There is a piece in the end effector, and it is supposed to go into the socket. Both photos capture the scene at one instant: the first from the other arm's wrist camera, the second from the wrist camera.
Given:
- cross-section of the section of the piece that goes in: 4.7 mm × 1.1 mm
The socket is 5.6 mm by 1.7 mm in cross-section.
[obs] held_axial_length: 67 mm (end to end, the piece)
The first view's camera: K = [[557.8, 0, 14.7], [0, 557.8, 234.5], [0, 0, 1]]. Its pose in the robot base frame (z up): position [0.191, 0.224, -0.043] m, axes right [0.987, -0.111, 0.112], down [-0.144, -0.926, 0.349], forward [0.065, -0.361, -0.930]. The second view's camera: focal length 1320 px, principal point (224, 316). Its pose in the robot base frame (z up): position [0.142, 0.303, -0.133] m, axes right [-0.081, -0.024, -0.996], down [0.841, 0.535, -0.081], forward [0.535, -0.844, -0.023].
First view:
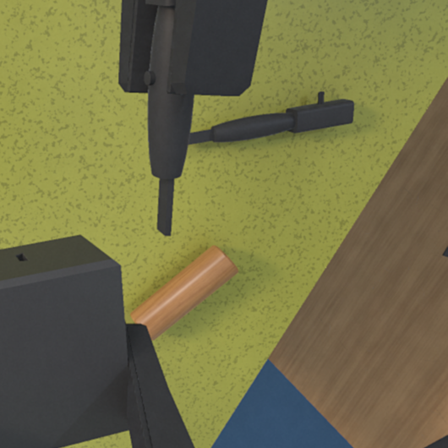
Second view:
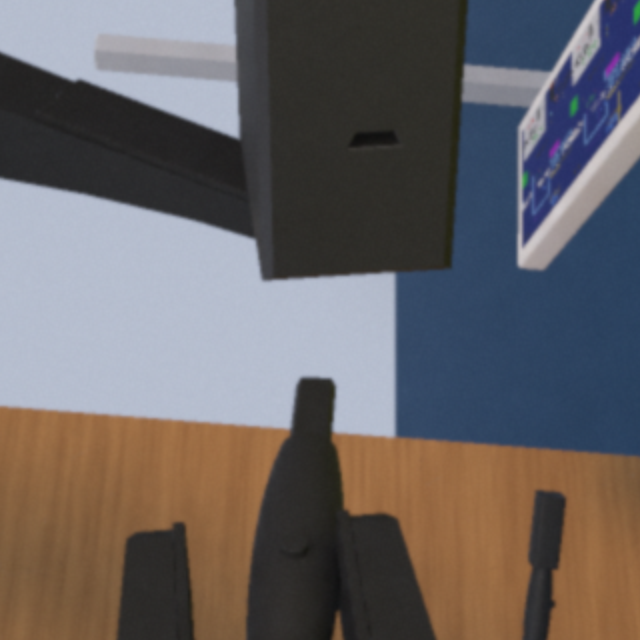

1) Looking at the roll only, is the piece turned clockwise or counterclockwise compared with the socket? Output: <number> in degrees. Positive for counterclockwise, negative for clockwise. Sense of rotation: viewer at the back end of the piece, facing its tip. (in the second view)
+1

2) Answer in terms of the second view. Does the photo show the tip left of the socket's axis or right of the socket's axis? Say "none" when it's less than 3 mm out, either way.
Left

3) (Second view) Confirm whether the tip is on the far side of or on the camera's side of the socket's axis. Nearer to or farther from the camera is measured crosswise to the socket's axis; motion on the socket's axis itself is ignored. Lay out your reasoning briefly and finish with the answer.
The second view: tip at (316, 380), socket at (374, 139)
The first view: tip at (163, 232), socket at (21, 257)
Let g be the gap along the axis, d the offset away from the second view's camera, and s the offset to the right in the second view
s ≈ -12.9 mm
In the second view it looks 23.6 mm out along the axis: 0.45 g + 0.89 d + 0.09 s = 23.6
In the first view it looks 1.5 mm out along the axis: 0.95 g + 0.13 d + 0.29 s = 1.5
Solving: g = 1.8 mm, d = 26.9 mm
=> Far side

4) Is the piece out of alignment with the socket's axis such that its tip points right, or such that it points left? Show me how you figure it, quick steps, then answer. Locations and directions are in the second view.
Tip at (316, 380)
30 mm back along its center line: (296, 565)
If it were straight, that would be at (352, 562)
The difference has a component of 54.6 px left
At about 10.37 px/mm, that's 54.6 / 10.37 = 5.3 mm
Its back end leans asin(5.3 / 30) = 10° that way, so its tip points right
=> Right
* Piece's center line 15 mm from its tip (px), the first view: (167, 163)
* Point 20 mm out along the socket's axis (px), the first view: (10, 163)
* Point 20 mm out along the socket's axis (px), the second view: (408, 233)
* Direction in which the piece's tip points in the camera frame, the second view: [0.12, -0.55, 0.82]
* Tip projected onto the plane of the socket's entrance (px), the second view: (314, 371)
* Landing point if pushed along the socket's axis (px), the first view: (163, 240)

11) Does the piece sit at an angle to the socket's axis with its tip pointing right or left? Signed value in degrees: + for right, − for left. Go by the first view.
-4

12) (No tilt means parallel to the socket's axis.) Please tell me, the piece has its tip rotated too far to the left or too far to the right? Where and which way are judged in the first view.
Too far to the left.
